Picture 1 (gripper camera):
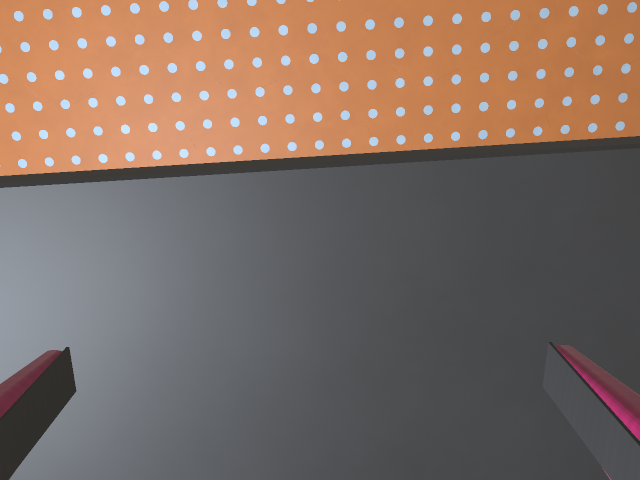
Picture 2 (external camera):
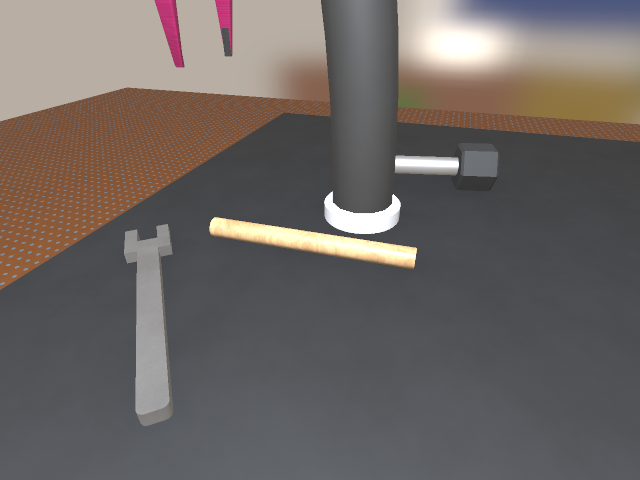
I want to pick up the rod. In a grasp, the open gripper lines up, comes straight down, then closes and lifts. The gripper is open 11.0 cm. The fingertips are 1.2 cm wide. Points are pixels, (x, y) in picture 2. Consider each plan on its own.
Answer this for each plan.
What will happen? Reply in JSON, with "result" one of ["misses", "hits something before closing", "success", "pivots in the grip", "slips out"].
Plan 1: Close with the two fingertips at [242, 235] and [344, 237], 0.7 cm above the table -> {"result": "hits something before closing"}
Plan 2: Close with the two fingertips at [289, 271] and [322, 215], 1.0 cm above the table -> {"result": "success"}
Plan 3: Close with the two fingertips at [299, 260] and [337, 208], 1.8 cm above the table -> {"result": "slips out"}
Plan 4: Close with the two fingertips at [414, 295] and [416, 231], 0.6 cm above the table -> {"result": "success"}
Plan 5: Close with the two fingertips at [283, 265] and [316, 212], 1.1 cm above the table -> {"result": "success"}
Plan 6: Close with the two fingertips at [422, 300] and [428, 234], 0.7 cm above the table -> {"result": "misses"}
